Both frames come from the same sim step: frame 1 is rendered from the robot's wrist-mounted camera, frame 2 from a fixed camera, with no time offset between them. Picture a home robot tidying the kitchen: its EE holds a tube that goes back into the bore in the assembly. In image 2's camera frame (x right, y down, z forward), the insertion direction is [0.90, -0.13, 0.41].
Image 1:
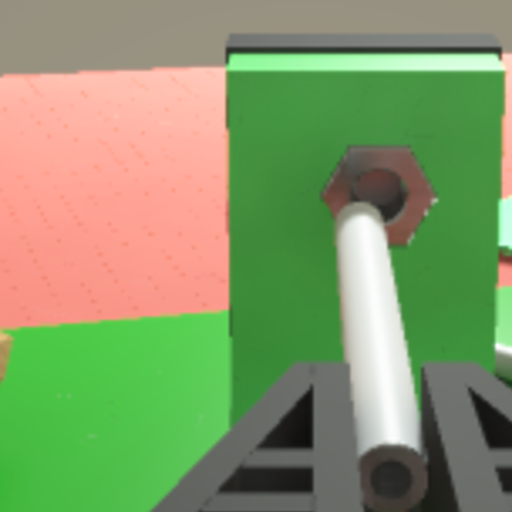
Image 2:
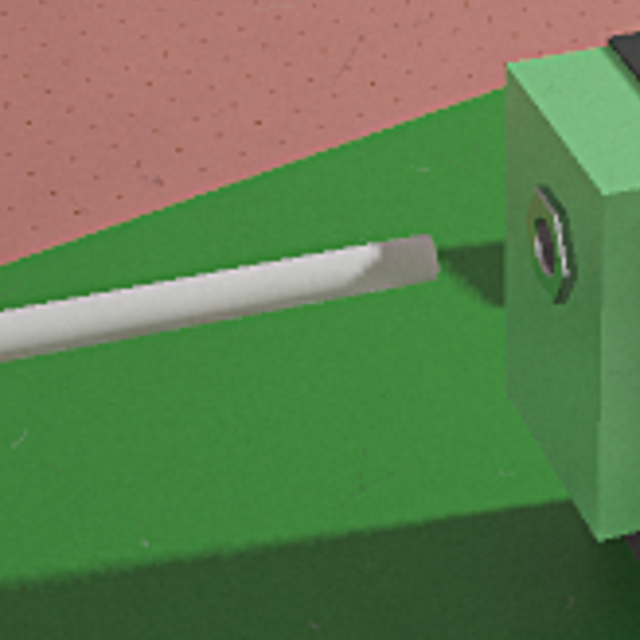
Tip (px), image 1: (359, 226)
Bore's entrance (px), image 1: (378, 197)
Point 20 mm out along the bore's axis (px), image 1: (383, 230)
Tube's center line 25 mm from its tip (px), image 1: (364, 270)
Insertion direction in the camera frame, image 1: [0.01, -0.34, 0.94]
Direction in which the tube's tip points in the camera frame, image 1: [0.00, -0.33, 0.95]
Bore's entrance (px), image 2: (544, 246)
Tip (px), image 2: (430, 257)
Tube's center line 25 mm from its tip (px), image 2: (265, 288)
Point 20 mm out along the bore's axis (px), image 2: (415, 271)
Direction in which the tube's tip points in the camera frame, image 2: [0.90, -0.12, 0.42]
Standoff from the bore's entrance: 16.6 mm
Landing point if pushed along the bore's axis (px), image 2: (536, 236)
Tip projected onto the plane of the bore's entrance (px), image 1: (356, 198)
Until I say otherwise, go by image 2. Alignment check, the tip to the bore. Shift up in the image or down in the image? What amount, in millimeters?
1.7 mm down
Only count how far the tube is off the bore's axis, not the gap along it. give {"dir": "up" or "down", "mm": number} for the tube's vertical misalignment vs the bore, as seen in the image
{"dir": "up", "mm": 1.7}
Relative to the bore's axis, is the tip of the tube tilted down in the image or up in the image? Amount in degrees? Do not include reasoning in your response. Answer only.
1 degree down
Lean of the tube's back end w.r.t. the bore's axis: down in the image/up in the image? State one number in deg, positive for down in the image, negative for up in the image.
-1
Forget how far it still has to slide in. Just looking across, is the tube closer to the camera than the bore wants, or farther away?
farther away
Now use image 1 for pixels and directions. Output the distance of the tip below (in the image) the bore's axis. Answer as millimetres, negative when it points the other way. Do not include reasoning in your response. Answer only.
0.2
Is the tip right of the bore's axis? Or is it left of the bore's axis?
Left
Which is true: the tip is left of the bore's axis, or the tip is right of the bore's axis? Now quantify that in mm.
3.3 mm left
